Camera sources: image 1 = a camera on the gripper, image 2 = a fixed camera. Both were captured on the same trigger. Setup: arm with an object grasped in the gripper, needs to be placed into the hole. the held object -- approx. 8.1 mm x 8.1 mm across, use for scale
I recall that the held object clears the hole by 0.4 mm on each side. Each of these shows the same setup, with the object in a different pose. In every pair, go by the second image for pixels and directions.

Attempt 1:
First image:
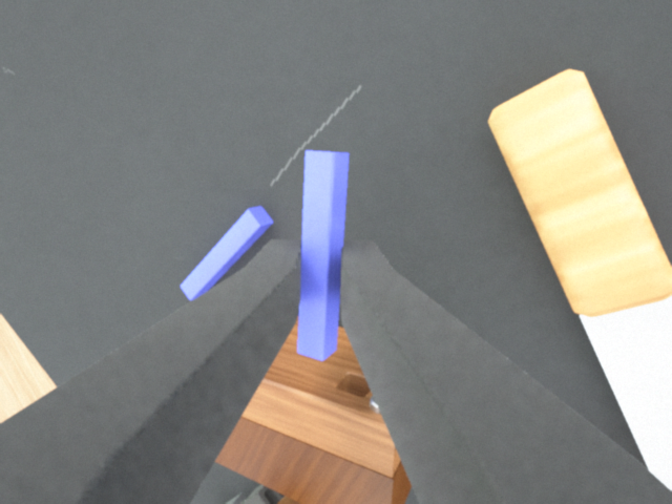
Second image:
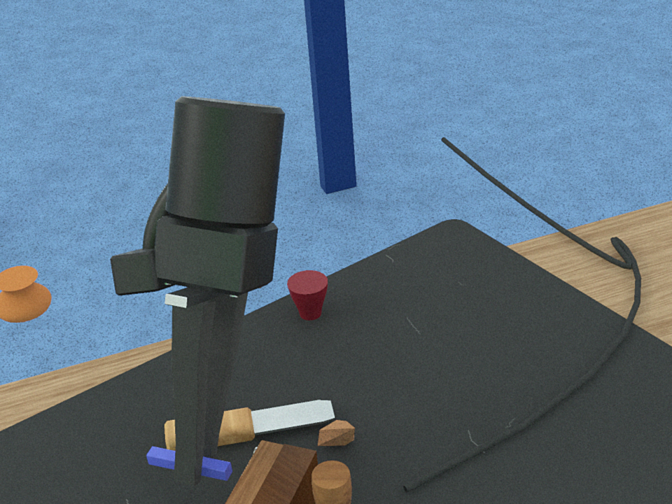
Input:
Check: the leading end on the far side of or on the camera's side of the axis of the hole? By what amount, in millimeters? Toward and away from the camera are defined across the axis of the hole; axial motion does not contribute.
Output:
camera's side, 10.8 mm

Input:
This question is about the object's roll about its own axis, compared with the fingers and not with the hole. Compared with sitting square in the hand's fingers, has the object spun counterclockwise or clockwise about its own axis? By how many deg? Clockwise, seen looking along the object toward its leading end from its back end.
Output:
clockwise, 29 degrees

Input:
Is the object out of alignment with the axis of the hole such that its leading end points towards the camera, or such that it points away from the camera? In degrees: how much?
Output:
towards, 2 degrees
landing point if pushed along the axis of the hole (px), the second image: [245, 475]

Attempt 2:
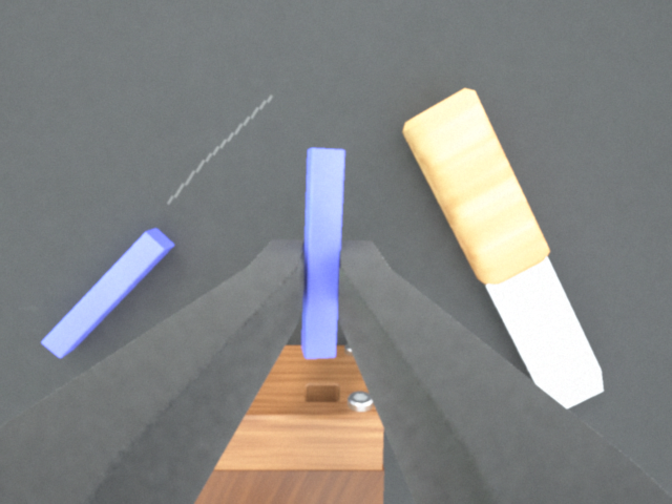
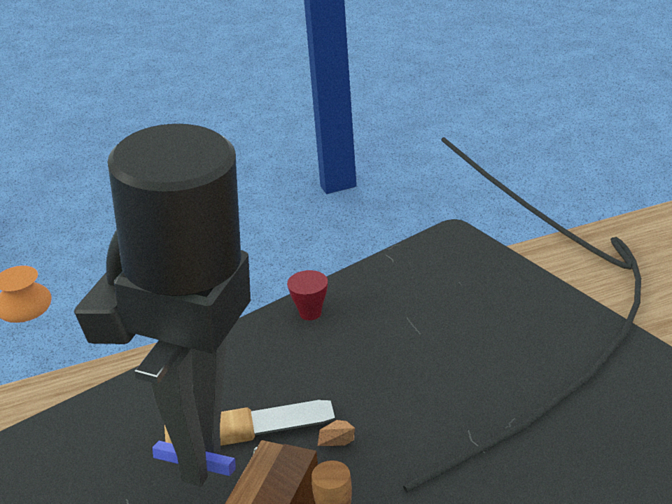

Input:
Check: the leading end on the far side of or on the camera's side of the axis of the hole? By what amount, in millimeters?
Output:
camera's side, 1.8 mm

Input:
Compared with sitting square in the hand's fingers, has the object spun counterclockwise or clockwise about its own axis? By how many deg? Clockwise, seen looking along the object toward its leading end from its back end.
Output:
counterclockwise, 11 degrees

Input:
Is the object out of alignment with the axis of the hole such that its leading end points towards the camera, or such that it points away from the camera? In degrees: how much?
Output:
towards, 2 degrees
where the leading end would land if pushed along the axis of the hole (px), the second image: [251, 471]

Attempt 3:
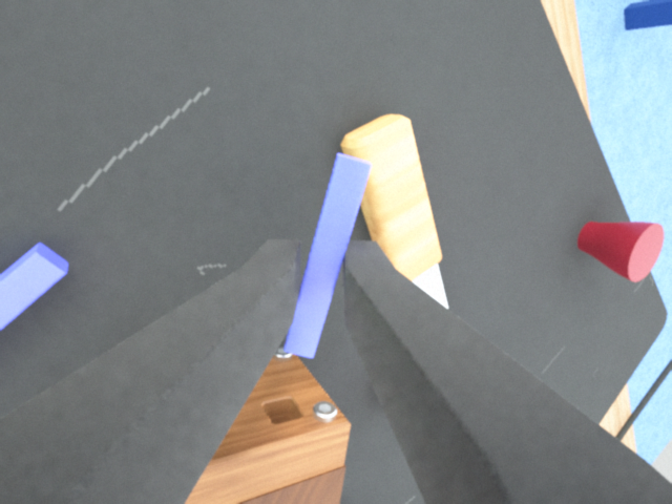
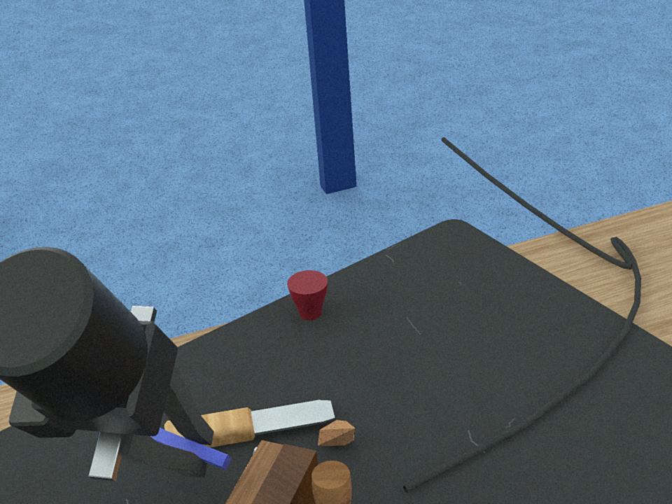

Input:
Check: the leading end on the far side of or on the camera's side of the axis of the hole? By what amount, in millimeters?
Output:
far side, 2.8 mm

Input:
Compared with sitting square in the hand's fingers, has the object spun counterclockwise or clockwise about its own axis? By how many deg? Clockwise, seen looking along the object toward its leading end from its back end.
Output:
0 degrees

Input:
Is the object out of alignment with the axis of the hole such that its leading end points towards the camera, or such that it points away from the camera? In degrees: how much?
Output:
towards, 1 degree
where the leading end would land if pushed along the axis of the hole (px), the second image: [255, 468]

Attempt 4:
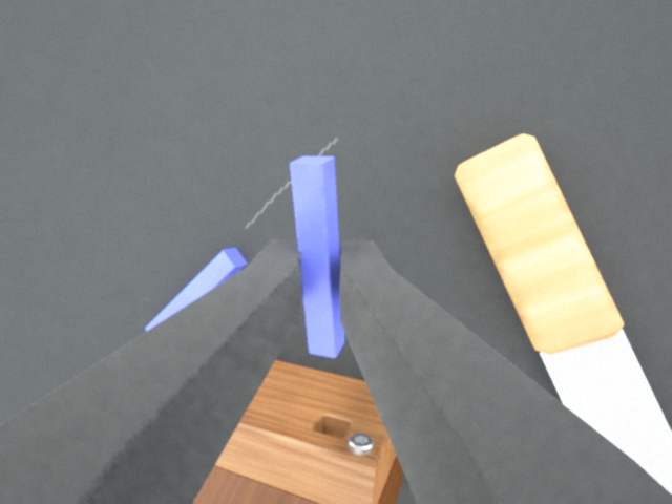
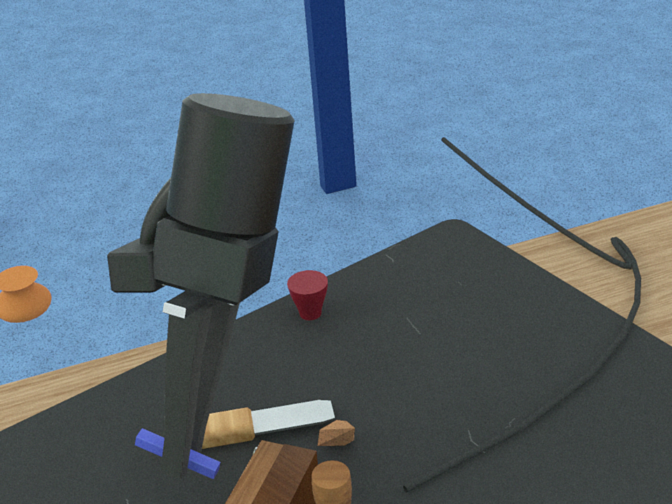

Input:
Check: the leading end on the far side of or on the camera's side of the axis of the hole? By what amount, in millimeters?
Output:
camera's side, 1.4 mm

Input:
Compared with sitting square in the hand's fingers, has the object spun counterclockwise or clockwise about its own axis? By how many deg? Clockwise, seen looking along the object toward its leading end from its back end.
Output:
clockwise, 20 degrees

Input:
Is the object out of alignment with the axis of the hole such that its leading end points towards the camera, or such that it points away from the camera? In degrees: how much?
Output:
away, 14 degrees
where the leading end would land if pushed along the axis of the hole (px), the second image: [250, 478]
